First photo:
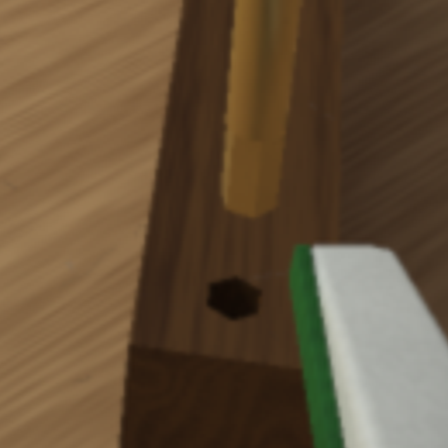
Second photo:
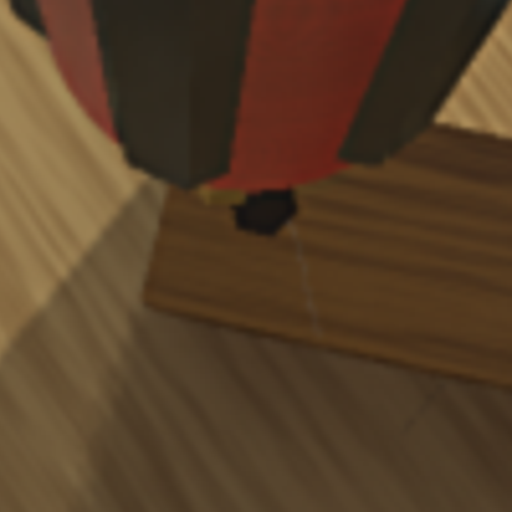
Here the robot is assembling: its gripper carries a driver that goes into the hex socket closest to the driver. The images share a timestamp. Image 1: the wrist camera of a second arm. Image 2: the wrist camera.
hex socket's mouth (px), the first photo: (234, 298)
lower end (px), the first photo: (248, 201)
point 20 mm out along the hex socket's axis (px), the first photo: (256, 162)
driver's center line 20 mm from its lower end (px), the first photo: (265, 36)
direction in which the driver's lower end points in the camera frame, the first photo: [0.02, 0.79, 0.61]
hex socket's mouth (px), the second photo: (262, 202)
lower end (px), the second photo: (223, 175)
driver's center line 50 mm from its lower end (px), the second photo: (235, 86)
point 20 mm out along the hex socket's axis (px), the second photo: (259, 184)
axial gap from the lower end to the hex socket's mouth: 18 mm
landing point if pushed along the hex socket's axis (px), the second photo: (229, 191)
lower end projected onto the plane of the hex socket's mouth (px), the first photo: (230, 319)
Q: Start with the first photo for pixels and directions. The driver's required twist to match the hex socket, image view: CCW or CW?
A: CW
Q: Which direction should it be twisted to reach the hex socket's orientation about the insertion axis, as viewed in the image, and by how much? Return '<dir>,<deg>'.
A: clockwise,13
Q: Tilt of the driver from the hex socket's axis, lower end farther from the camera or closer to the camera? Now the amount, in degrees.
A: closer, 2 deg
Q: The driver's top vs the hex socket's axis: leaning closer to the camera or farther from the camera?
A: farther
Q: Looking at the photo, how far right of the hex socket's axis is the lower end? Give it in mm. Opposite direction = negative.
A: 0
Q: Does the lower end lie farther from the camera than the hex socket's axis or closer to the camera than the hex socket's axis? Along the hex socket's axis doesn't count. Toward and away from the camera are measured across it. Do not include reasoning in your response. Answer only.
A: closer
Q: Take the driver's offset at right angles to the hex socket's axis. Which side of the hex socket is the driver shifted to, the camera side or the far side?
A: The camera side, 3 mm.
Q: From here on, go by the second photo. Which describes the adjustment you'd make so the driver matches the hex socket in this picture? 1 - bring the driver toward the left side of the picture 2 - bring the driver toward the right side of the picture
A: 2
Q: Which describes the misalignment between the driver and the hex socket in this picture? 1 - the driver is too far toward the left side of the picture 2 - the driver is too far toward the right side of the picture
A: 1
